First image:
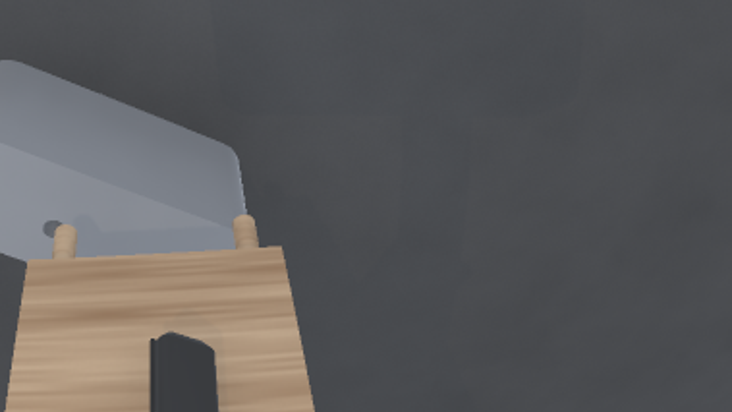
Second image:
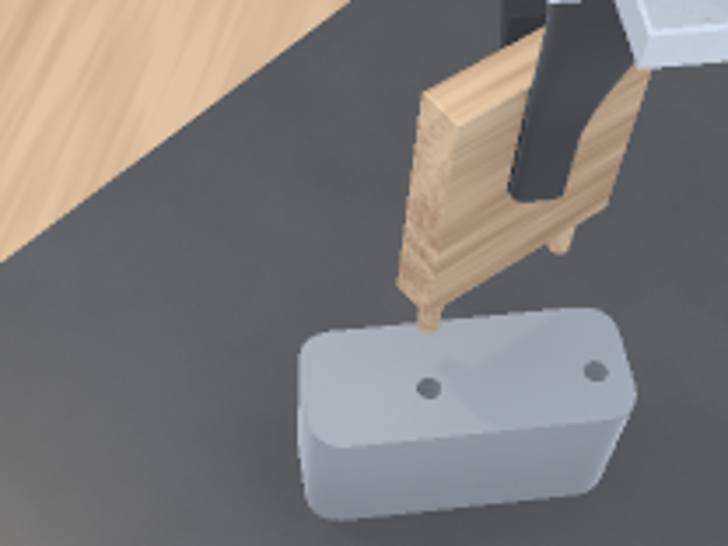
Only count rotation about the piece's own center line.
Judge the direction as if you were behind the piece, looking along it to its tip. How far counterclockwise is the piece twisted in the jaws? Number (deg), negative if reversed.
+29.0

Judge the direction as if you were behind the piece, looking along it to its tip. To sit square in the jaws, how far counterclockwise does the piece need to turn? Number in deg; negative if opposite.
-29.0

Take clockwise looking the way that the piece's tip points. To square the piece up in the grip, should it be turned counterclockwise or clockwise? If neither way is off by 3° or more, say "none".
Clockwise

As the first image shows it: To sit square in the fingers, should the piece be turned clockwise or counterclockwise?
Clockwise
